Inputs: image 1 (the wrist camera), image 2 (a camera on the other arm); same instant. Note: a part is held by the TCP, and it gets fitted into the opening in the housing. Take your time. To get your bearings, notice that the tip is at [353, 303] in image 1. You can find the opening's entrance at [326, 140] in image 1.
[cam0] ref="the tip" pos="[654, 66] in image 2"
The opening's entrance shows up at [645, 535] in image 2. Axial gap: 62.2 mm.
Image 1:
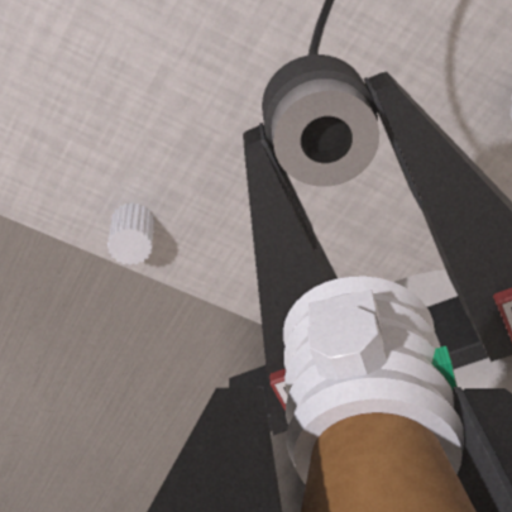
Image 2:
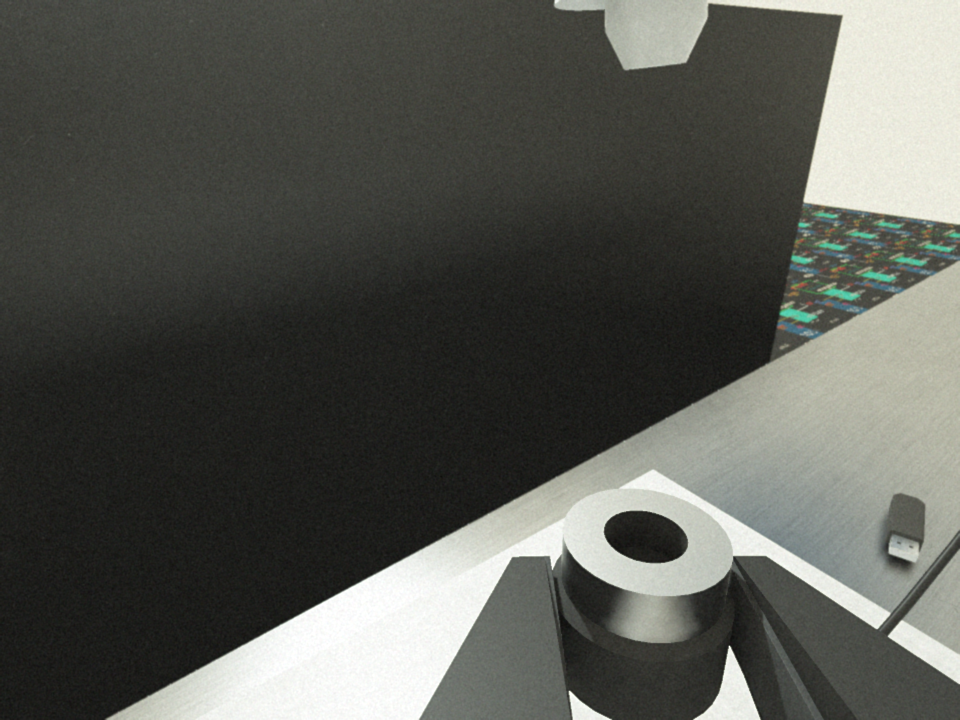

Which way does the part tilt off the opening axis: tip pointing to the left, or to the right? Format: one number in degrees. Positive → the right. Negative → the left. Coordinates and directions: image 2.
4

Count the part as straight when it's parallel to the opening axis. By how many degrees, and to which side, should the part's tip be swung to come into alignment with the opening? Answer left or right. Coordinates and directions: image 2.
4 degrees, left

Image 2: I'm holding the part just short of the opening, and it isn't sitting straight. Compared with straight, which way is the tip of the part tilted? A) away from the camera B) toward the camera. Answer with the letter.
A

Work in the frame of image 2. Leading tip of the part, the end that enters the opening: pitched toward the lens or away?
Away

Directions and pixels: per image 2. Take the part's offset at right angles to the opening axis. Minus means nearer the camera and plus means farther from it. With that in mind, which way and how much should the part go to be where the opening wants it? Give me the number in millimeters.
-1 mm

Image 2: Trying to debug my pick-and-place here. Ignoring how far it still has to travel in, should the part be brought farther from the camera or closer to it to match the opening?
Closer
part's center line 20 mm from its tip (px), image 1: [368, 404]
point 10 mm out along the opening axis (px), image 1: [332, 158]
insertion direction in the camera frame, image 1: [0.03, -0.41, 0.91]
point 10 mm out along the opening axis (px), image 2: [651, 477]
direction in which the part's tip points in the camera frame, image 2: [0.10, 0.91, 0.40]
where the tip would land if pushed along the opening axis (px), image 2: [615, 527]
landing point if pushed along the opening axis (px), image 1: [307, 139]
